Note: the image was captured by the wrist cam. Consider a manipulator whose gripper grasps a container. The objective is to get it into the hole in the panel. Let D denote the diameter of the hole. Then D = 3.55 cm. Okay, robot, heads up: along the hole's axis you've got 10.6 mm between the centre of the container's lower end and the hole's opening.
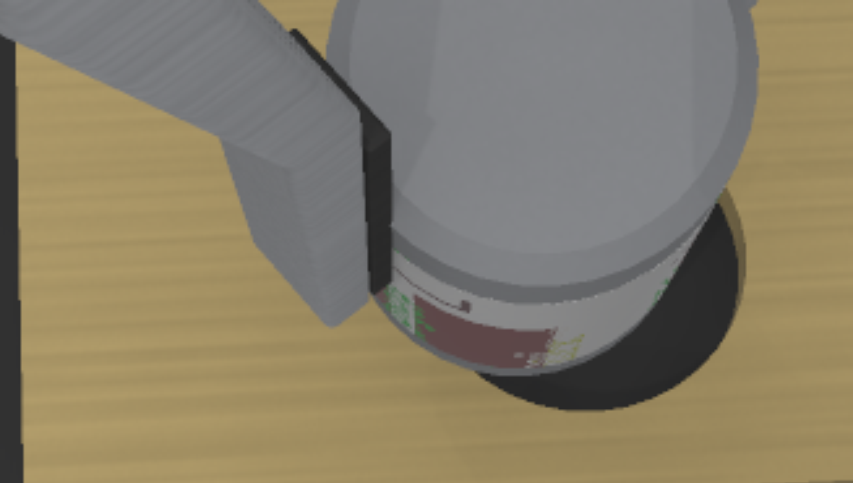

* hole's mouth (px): [581, 253]
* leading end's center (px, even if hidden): [515, 212]
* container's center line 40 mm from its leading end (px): [543, 62]
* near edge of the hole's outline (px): [545, 406]
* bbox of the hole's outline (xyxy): [416, 102, 746, 411]
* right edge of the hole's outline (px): [743, 291]
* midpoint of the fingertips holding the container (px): [509, 117]
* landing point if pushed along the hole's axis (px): [506, 257]
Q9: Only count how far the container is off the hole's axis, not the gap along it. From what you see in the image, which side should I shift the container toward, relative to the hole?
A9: The right
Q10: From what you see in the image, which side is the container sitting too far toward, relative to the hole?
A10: The left
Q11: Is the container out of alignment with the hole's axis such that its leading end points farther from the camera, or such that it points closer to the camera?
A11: farther
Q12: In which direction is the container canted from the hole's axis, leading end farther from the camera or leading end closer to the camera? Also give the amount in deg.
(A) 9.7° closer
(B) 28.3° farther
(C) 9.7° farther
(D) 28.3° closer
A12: C
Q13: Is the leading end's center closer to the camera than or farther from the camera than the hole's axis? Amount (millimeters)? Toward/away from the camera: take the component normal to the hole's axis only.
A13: closer, 2 mm
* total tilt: 9.7°
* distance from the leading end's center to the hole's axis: 8 mm
